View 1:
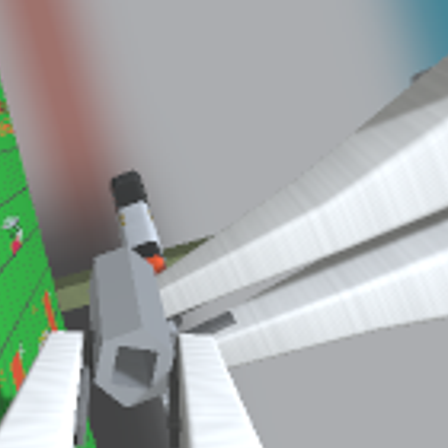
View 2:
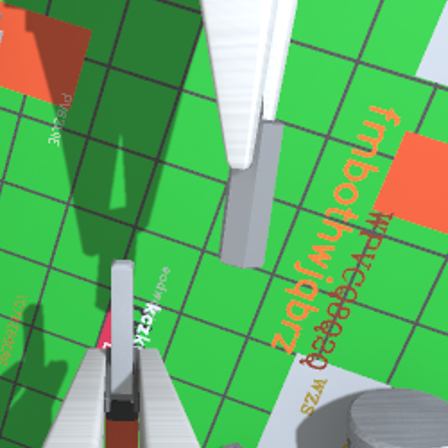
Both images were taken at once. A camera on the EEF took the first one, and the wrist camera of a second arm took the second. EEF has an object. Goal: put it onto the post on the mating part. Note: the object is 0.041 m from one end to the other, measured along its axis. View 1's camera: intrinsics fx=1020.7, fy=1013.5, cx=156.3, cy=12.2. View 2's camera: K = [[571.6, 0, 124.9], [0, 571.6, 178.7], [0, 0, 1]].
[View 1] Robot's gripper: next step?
Swing the object's tail end 4.6° further from the camera, pivoting on its leading end. Roll it 30.2° anticlockwise, as seen from its tail end. Shift the object 6 mm to the right and 33 mm further from the camera. Then push it straight on.
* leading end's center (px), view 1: [120, 277]
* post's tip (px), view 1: [181, 411]
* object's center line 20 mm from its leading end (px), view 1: [126, 317]
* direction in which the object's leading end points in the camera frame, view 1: [-0.09, -0.11, 0.99]
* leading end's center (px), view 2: [240, 260]
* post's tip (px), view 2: [122, 261]
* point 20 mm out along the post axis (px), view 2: [122, 194]
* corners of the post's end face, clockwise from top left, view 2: [114, 258], [132, 259], [130, 265], [112, 264]
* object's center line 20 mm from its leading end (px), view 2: [249, 193]
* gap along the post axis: 1 mm
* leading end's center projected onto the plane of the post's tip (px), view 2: [240, 262]
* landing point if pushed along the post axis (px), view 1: [120, 276]
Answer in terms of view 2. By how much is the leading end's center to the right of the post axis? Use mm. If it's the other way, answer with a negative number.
34
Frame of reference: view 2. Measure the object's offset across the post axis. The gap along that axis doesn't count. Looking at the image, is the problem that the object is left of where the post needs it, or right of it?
It's right of it.
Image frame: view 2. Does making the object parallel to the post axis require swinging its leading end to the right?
yes
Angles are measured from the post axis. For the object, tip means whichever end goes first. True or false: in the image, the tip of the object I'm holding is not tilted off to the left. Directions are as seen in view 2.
False
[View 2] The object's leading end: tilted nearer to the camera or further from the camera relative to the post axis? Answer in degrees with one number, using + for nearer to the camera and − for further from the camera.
0.0
